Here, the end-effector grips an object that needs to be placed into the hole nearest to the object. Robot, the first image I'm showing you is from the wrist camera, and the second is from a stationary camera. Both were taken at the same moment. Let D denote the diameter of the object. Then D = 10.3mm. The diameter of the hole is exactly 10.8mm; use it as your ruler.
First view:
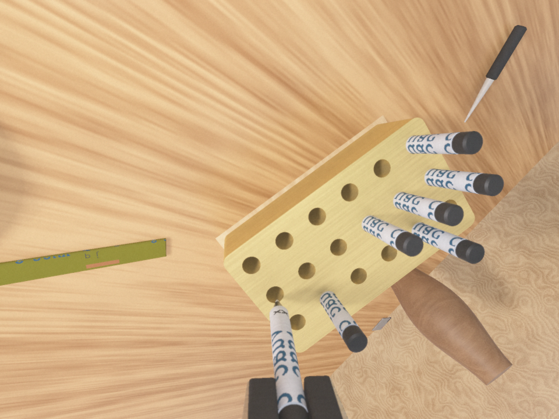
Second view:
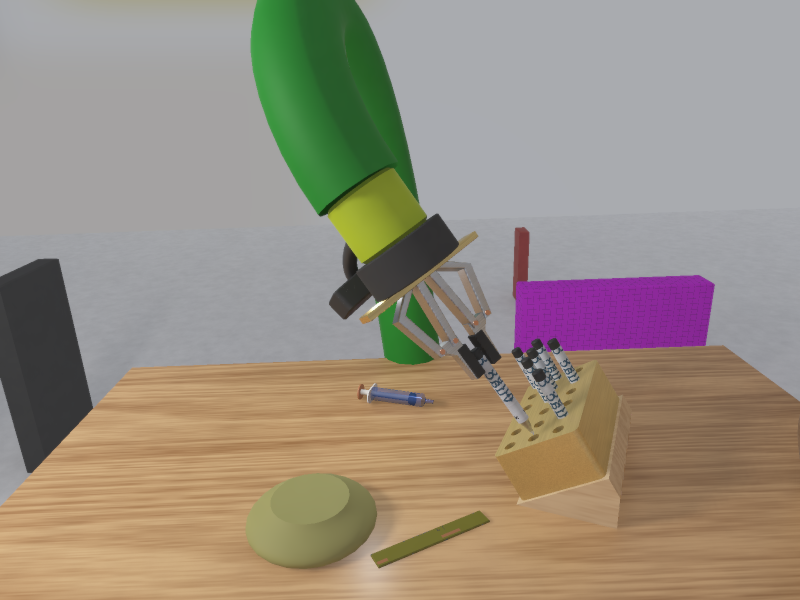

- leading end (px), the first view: [277, 300]
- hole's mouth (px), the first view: [275, 294]
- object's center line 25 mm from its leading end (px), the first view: [280, 323]
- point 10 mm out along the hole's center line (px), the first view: [277, 302]
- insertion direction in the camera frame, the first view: [-0.17, -0.18, 0.97]
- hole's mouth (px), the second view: [533, 437]
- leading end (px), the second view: [534, 434]
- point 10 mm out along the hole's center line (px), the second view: [527, 428]
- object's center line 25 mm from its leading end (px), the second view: [517, 411]
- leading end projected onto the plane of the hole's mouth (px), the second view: [535, 437]
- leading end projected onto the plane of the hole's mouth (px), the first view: [276, 298]
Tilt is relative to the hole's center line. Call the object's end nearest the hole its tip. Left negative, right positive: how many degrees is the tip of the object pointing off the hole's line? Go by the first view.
5°
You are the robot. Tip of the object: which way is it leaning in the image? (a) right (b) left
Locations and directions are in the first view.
a
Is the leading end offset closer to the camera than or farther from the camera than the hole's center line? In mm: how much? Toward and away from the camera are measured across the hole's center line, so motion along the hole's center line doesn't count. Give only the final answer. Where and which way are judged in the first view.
2.3 mm farther
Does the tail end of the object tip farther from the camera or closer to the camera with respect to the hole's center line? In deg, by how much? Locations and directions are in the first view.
2° closer
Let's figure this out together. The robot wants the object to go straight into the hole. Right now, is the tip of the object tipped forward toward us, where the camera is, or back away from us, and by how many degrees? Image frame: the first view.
Back away from us, 2 degrees.
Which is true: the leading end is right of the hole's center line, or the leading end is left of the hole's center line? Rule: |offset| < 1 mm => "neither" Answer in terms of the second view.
right
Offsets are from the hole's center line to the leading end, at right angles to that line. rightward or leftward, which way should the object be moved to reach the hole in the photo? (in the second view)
leftward
